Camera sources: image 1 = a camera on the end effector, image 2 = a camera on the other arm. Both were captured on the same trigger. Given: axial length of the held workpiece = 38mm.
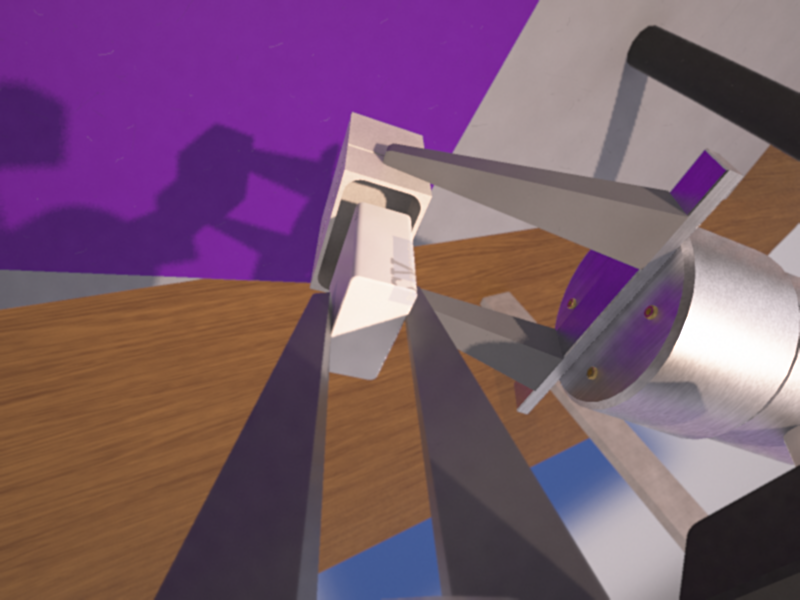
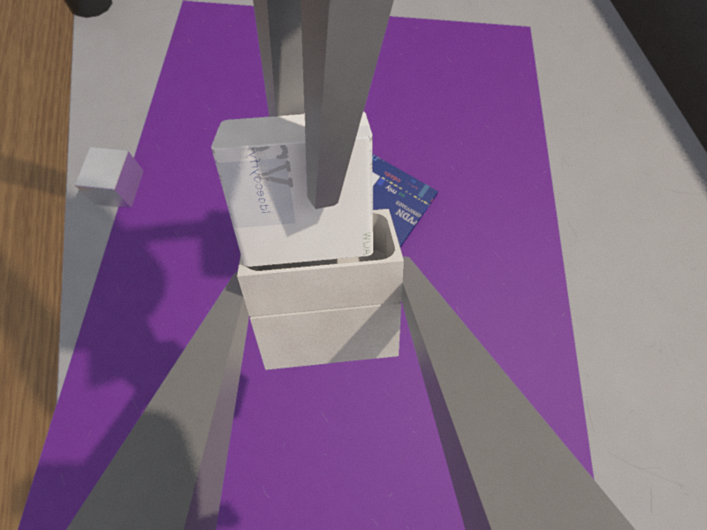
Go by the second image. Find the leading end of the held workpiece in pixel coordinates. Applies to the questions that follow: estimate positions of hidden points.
(308, 243)
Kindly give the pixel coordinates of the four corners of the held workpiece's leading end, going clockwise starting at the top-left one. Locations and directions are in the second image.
(249, 231), (366, 221), (373, 256), (243, 267)
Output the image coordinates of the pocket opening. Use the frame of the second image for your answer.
(319, 239)
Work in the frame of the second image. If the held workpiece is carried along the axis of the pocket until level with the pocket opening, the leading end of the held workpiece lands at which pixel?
(308, 243)
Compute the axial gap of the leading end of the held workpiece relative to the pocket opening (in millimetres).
0
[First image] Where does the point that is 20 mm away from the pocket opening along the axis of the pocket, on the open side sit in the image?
(364, 283)
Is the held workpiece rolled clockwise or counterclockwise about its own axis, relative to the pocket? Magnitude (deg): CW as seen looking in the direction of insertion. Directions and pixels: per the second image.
0°
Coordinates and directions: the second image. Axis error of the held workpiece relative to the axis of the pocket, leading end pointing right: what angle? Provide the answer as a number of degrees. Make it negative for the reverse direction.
0
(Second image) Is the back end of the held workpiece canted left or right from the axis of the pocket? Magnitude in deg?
0°
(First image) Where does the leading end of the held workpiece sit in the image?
(367, 255)
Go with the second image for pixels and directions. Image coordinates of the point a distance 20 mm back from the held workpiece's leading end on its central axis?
(301, 188)
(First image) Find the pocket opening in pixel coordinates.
(366, 245)
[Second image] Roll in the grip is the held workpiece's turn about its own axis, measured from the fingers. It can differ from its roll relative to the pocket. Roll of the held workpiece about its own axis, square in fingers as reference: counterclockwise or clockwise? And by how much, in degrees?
21° clockwise
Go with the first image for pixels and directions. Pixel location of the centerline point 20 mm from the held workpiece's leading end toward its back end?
(366, 292)
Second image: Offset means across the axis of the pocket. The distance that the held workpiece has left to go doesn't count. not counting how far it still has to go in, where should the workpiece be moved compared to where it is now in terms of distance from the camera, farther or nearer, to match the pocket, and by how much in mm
farther, 1 mm
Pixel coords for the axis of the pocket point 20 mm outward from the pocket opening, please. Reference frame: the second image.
(313, 185)
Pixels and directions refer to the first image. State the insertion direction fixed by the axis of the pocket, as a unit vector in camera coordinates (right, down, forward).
[-0.03, -0.67, 0.74]
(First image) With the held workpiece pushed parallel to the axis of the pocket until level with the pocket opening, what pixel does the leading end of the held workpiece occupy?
(367, 255)
